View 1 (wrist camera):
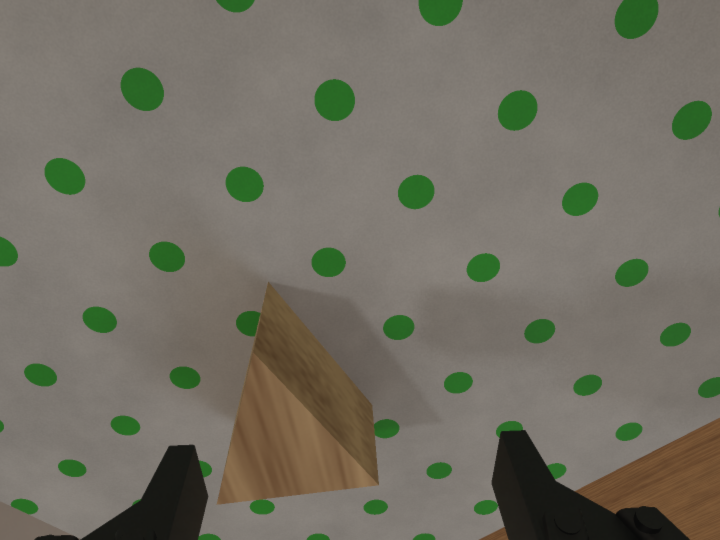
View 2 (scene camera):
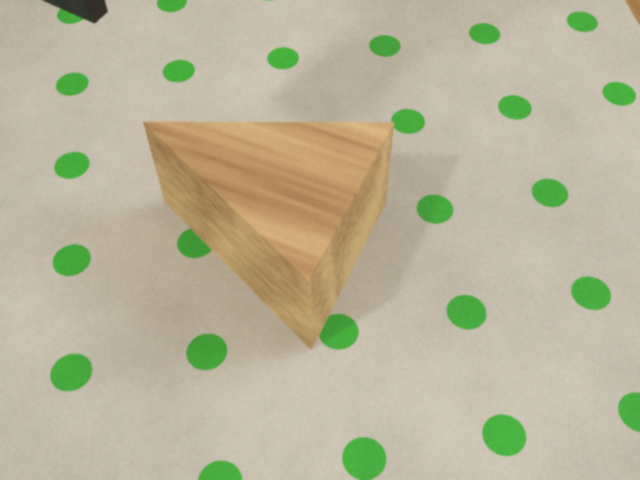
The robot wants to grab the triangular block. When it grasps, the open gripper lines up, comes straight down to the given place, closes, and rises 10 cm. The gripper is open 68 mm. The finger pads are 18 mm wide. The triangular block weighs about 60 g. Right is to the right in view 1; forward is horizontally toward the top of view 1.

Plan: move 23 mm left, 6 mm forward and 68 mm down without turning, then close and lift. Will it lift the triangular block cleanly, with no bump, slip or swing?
No.

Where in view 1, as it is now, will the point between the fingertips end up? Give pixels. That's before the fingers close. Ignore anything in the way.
[276, 287]
